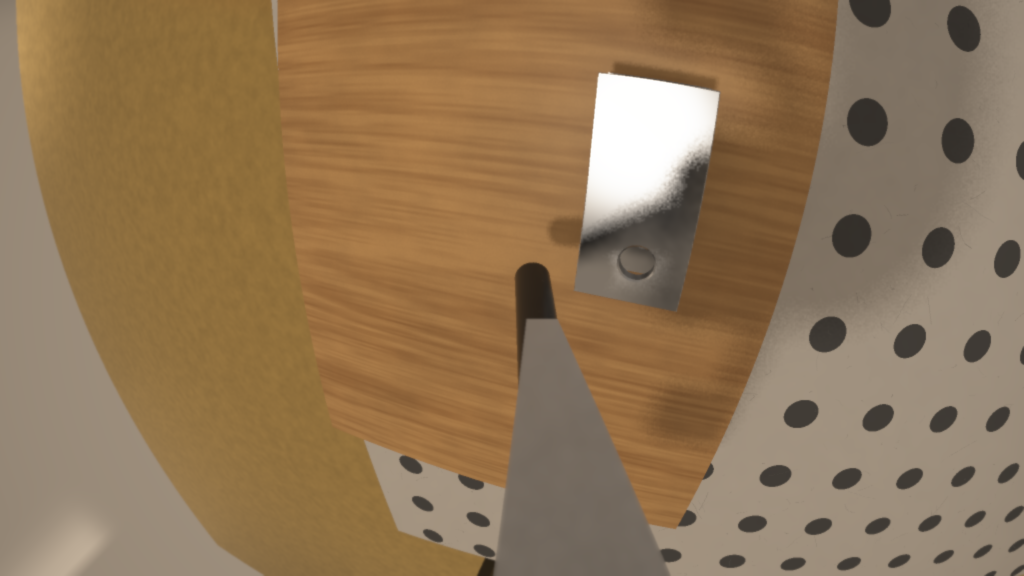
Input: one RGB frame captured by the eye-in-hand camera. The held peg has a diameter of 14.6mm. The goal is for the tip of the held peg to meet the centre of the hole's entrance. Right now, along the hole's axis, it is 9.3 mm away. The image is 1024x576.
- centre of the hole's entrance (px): (636,264)
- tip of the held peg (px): (532,278)
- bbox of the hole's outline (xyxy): [618, 247, 654, 280]
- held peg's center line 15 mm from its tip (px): (534,296)
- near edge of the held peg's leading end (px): (537,262)
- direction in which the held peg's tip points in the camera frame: [0.00, -0.48, 0.88]
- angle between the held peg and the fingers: 0 degrees
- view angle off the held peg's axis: 28 degrees
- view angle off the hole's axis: 23 degrees
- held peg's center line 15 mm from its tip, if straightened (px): (521,294)
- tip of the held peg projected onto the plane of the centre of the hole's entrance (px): (538,269)

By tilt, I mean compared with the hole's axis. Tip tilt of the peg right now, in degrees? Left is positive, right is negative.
+19°

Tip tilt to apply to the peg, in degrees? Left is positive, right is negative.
-19°

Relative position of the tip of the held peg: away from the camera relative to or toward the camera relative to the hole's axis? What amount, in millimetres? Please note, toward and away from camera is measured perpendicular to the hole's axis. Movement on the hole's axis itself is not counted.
away, 21 mm

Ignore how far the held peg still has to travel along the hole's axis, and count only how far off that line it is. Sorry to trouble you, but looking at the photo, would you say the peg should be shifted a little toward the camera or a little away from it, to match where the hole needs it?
toward

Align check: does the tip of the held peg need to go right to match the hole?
yes

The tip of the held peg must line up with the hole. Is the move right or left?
right
